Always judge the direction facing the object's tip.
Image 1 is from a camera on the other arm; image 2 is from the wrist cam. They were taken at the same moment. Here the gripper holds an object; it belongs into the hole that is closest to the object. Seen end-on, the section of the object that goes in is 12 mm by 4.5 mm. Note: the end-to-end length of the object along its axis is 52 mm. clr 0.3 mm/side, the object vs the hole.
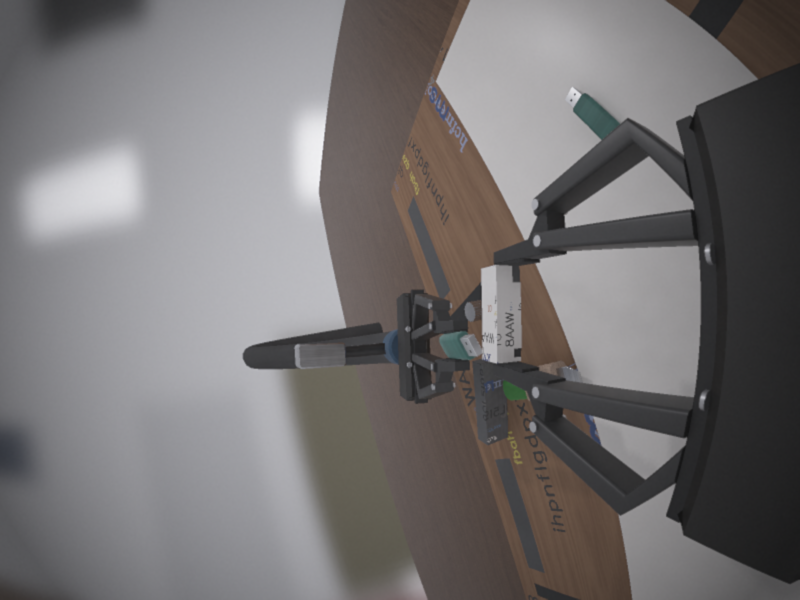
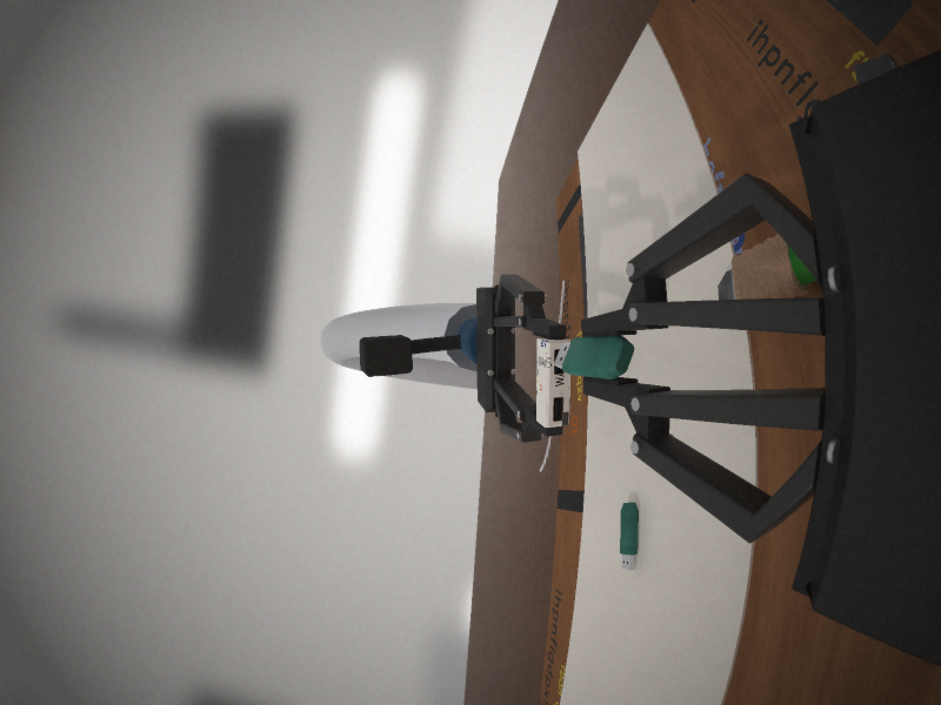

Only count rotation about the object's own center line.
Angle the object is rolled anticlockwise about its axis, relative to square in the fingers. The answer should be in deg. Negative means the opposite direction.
+27.1
